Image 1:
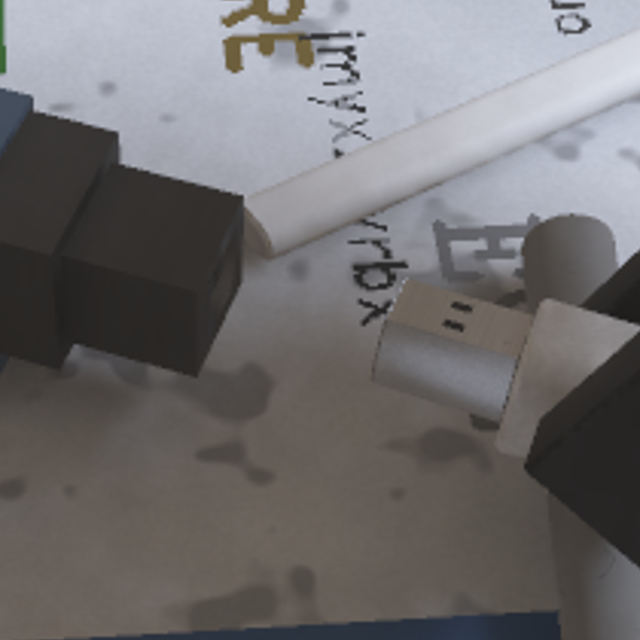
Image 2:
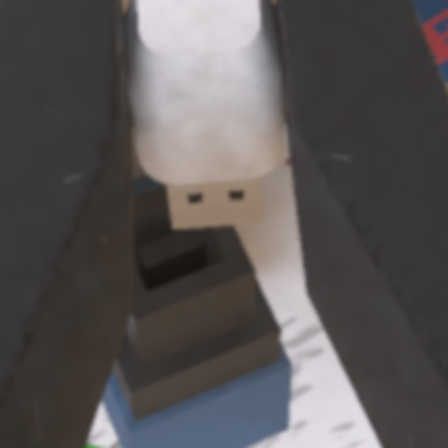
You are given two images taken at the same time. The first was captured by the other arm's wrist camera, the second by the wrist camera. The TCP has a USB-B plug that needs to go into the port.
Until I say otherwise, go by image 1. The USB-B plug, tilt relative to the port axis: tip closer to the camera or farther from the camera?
Closer
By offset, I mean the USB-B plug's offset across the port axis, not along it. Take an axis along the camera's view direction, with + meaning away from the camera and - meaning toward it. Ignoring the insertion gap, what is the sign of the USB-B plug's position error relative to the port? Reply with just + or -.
-
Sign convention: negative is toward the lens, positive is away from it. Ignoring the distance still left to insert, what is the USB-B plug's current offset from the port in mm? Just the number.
-5.0
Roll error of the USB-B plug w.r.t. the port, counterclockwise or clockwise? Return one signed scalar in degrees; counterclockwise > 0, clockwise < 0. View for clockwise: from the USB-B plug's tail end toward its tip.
-19.9
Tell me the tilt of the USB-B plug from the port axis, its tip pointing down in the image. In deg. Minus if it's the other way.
-1.8
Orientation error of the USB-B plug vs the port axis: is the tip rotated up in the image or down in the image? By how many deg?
1.8 deg up
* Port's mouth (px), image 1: [220, 287]
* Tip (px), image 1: [385, 332]
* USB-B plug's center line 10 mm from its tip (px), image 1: [495, 366]
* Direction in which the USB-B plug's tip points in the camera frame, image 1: [-0.93, -0.30, 0.19]
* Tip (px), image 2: [216, 190]
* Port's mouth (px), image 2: [171, 242]
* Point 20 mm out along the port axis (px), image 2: [163, 151]
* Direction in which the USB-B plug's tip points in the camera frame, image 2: [0.06, 0.55, 0.83]
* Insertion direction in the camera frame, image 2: [0.03, 0.51, 0.86]
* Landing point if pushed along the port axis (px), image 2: [218, 262]
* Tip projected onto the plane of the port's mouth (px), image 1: [208, 285]
